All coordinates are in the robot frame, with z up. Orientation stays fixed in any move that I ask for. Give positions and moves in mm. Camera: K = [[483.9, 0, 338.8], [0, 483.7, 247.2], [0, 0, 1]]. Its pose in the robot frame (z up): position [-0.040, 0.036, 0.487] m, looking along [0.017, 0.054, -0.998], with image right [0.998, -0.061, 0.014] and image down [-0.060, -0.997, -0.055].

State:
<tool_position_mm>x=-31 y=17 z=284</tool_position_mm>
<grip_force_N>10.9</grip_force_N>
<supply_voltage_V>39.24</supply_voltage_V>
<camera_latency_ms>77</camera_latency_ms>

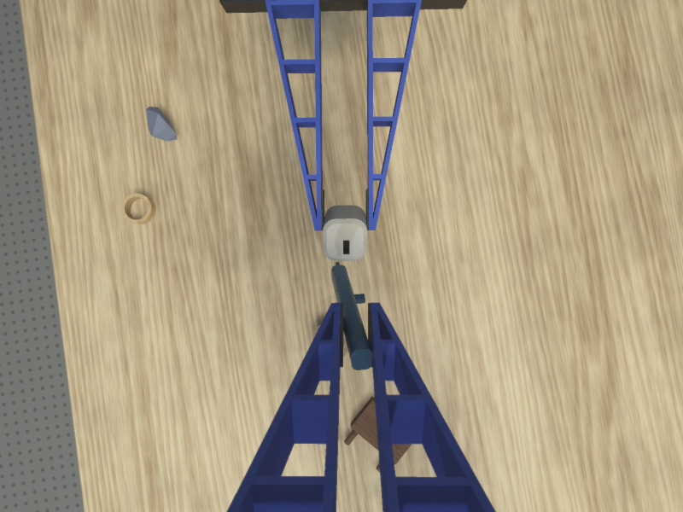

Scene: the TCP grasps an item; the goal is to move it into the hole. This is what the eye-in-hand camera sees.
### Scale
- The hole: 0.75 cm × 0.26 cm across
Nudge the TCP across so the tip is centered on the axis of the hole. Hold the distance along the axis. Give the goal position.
x=-26 y=23 z=287

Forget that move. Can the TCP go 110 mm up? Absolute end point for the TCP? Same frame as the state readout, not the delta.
x=-31 y=17 z=394
